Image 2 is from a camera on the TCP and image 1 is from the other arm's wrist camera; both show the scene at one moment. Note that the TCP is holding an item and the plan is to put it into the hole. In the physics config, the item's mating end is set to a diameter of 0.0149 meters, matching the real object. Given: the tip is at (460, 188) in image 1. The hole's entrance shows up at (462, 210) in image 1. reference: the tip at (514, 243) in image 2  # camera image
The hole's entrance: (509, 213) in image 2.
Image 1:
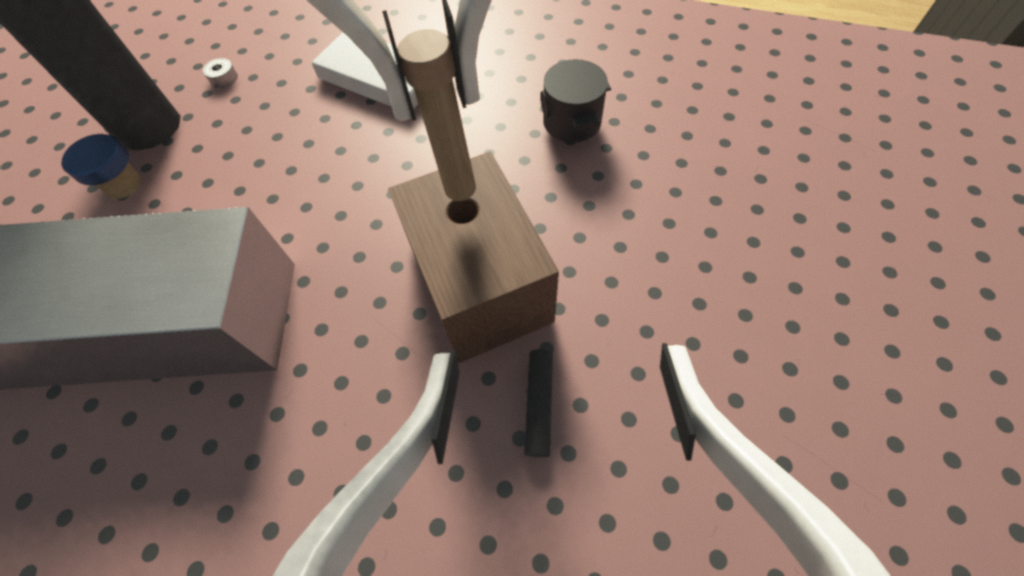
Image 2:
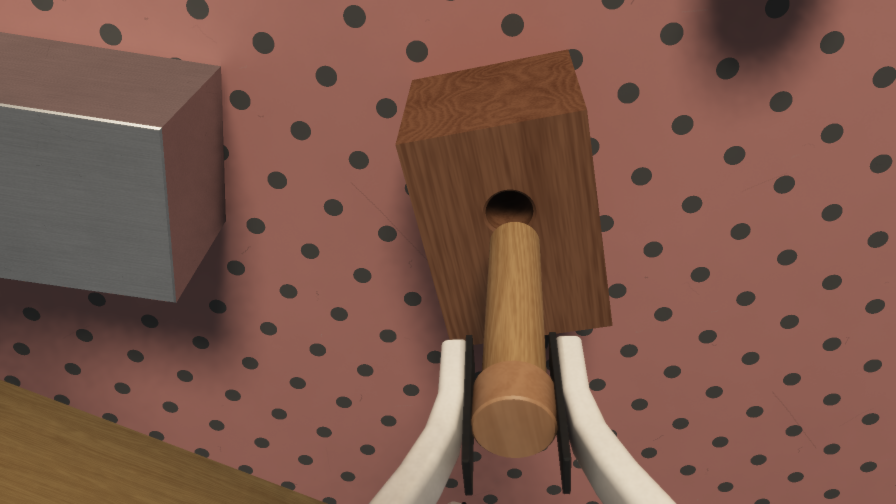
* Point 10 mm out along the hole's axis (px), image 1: (459, 197)
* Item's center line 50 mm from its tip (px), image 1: (438, 103)
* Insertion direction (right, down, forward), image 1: [0.04, 0.47, 0.88]
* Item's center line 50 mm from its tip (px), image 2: (514, 352)
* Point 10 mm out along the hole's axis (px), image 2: (510, 229)
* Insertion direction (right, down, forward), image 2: [0.05, -0.54, 0.84]
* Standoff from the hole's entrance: 17.4 mm
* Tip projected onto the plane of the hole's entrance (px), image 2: (512, 214)
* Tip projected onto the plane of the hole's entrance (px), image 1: (464, 210)
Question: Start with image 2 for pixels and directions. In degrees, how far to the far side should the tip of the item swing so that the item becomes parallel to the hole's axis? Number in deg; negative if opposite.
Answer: -1
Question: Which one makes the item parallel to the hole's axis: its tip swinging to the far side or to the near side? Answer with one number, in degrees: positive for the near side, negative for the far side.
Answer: 1
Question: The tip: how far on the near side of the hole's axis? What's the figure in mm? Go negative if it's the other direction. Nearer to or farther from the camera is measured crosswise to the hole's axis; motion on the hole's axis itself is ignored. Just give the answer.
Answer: -0.5
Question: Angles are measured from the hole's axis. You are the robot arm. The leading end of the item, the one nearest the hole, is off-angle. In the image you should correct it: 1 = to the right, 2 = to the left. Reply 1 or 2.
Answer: 2
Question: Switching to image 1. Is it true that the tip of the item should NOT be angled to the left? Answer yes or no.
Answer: no
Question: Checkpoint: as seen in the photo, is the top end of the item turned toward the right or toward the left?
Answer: left
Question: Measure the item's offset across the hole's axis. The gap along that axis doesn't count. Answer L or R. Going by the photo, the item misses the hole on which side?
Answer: R
